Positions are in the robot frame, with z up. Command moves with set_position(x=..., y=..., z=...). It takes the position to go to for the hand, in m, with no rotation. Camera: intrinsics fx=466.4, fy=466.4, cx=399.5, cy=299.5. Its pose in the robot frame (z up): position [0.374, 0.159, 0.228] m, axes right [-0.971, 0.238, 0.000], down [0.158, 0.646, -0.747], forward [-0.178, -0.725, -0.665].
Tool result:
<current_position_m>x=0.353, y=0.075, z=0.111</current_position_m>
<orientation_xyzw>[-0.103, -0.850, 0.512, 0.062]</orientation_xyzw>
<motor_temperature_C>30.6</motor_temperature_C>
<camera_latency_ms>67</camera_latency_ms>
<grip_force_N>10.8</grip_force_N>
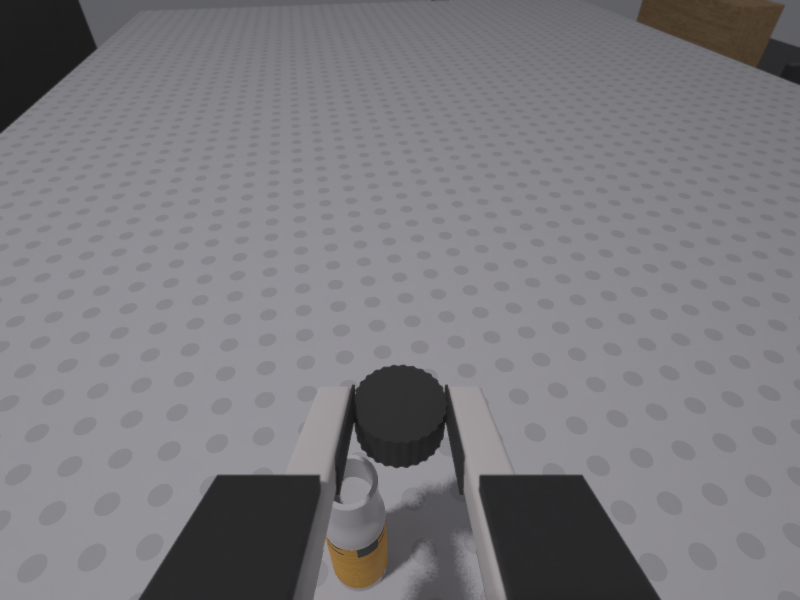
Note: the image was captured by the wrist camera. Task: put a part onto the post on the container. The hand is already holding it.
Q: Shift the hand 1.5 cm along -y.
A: set_position(x=0.353, y=0.060, z=0.111)
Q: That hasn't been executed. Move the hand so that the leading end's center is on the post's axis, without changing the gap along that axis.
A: set_position(x=0.371, y=0.073, z=0.111)
